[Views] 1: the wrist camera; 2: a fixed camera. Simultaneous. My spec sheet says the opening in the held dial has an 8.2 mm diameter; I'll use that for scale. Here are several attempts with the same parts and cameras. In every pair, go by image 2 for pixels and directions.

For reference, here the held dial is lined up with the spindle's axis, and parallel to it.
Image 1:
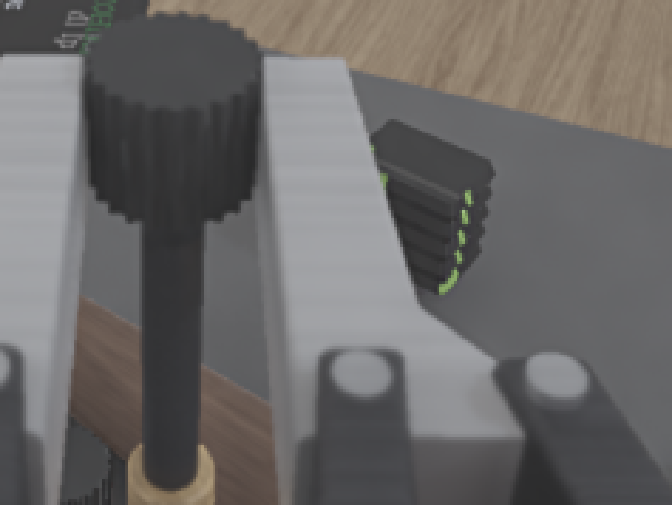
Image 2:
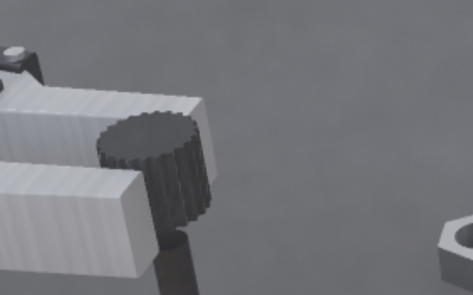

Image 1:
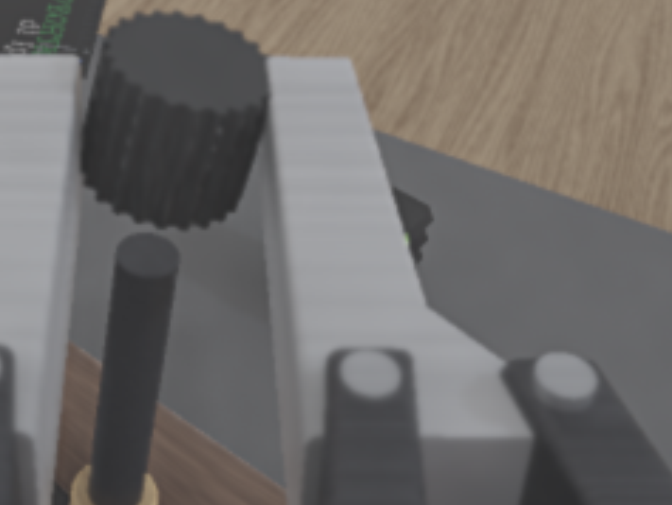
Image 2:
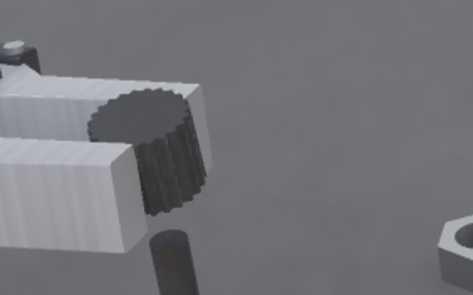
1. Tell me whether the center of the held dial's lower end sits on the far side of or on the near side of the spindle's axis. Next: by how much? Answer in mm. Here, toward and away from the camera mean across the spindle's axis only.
Far side, 0.1 mm
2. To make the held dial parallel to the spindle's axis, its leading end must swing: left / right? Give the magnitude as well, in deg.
Left, 3°
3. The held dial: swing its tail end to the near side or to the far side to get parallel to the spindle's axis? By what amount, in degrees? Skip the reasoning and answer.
Far side, 6°
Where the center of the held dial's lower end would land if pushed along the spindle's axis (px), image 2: [167, 239]

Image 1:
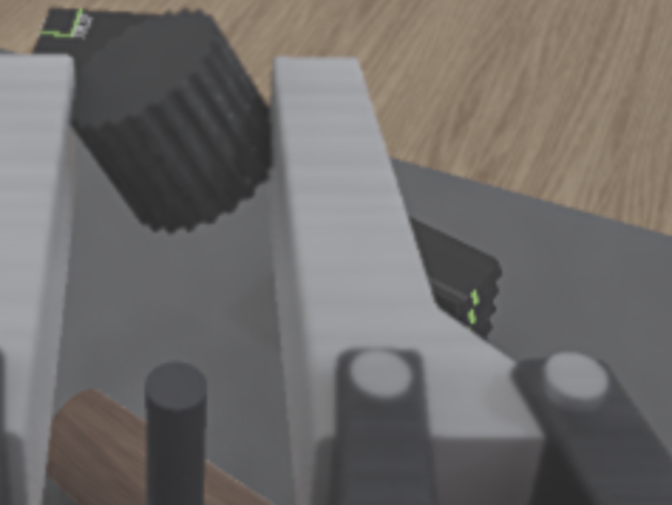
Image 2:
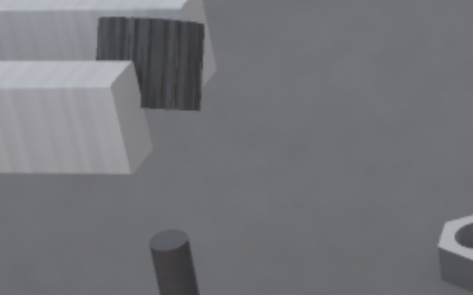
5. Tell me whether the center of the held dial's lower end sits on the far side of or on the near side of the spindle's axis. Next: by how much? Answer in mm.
Near side, 4.5 mm
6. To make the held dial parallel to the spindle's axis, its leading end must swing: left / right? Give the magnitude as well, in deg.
Right, 15°
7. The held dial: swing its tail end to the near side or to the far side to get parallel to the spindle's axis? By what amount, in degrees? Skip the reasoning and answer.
Near side, 26°
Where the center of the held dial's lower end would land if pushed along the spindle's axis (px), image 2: [175, 250]

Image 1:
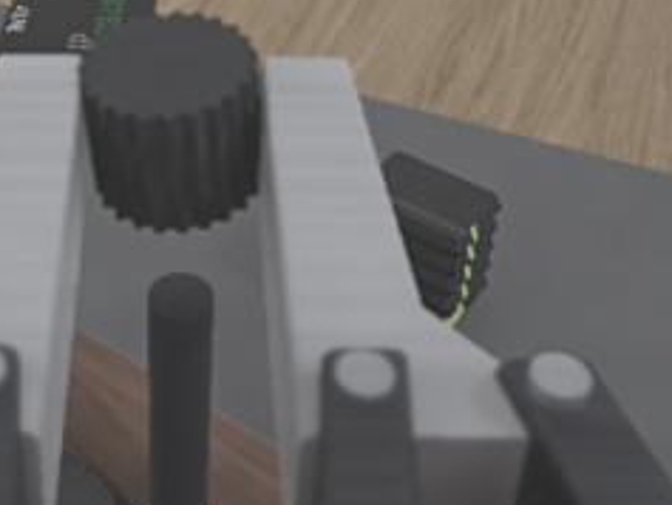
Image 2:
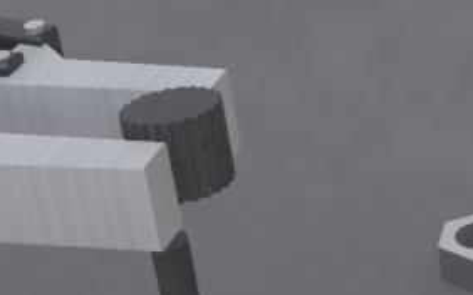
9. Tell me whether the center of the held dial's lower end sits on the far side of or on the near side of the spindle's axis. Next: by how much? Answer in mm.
Near side, 2.8 mm
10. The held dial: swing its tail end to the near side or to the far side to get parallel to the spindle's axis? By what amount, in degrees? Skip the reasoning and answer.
Near side, 6°
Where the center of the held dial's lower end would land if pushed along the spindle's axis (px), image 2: [196, 241]

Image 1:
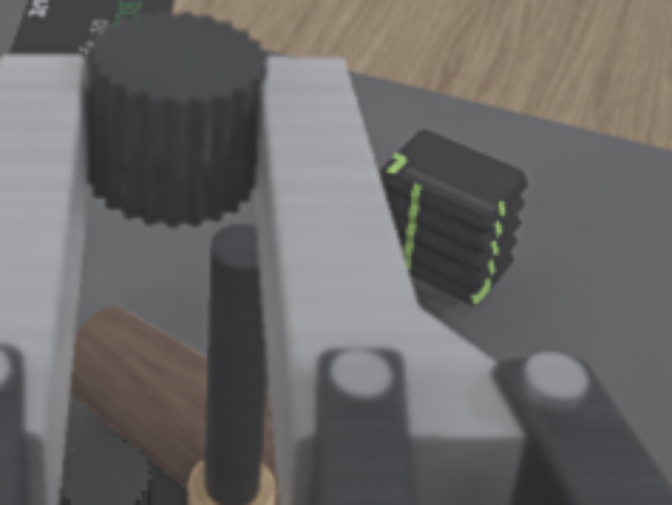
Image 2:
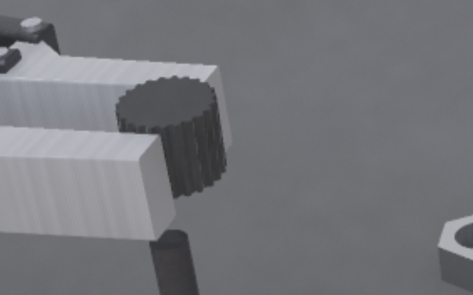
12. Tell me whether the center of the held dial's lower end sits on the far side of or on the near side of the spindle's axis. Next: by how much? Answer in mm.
Far side, 7.6 mm
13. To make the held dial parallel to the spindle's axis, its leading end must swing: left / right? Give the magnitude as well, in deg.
Right, 1°
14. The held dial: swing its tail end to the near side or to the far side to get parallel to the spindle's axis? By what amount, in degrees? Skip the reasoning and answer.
Far side, 4°
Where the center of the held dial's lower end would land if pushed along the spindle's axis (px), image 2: [186, 216]
